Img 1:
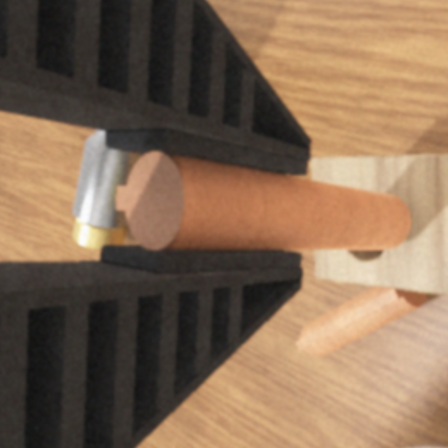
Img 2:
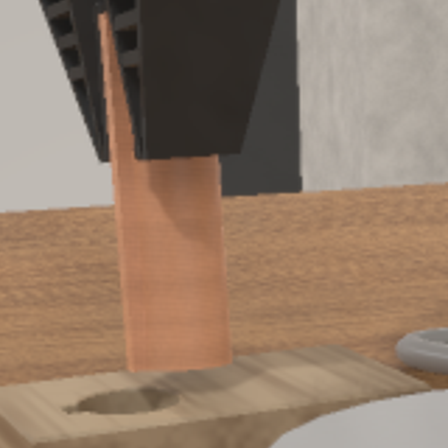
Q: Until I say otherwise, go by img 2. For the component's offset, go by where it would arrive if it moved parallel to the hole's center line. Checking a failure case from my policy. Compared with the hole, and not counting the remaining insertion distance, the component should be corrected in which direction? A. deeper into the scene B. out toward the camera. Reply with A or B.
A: B

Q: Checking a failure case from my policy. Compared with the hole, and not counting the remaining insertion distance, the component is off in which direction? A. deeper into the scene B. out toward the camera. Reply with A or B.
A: A

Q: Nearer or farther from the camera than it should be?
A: farther

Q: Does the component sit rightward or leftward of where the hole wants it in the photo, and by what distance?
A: Rightward, 7.7 mm

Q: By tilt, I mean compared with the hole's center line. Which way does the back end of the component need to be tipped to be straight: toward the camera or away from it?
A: The back end needs to be tipped toward the camera.

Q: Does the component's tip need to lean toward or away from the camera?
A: It needs to lean away from the camera.
